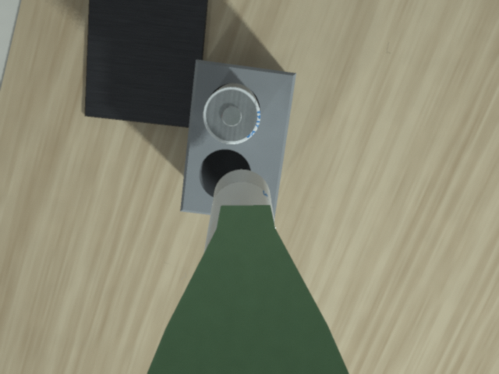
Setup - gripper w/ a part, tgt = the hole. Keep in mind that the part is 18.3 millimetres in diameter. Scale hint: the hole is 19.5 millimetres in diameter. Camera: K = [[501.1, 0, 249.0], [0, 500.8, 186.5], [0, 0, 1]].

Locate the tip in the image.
[242, 196]
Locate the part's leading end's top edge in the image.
[242, 169]
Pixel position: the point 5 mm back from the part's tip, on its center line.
[242, 201]
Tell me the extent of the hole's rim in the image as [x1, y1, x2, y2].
[199, 149, 251, 200]
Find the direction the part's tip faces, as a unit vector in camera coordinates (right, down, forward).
[-0.01, -0.31, 0.95]
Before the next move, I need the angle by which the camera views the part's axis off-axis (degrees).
19
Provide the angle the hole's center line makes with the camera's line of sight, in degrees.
12
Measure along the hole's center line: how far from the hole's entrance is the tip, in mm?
Can't tell exactly from nearly end-on: about 8 to 28 mm. A side view would help.
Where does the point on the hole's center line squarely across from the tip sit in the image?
[222, 190]
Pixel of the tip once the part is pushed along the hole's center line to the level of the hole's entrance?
[242, 180]
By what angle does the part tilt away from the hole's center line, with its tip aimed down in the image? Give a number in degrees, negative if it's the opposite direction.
-5
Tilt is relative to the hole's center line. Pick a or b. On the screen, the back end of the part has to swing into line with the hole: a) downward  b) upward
b
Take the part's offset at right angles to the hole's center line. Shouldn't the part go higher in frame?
Yes
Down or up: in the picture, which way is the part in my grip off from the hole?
down
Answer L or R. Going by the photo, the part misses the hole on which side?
R
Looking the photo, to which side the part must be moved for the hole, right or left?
Left
